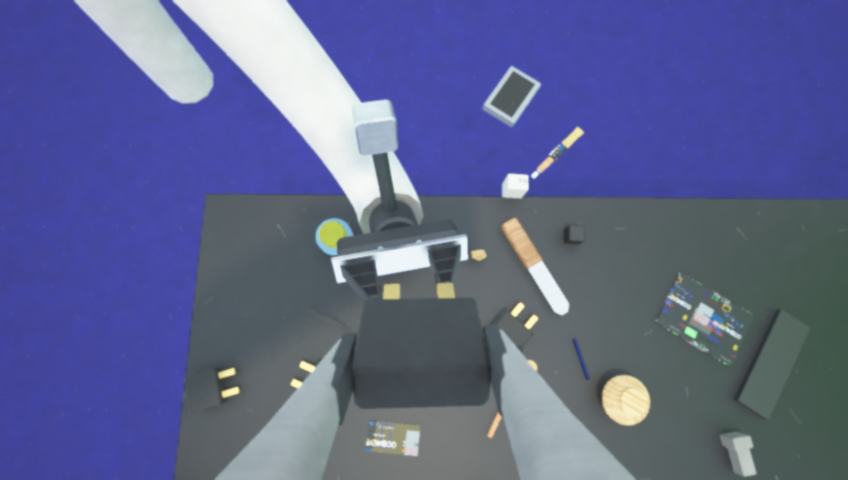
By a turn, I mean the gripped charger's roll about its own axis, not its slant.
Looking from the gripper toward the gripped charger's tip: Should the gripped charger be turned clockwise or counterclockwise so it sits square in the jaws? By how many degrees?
4° counterclockwise
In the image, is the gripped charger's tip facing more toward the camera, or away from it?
away
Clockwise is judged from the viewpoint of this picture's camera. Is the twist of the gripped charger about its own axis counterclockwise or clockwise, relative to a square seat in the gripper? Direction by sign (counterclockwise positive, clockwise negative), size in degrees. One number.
-4
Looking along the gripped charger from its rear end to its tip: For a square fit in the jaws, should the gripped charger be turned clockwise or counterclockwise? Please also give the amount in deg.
4° counterclockwise
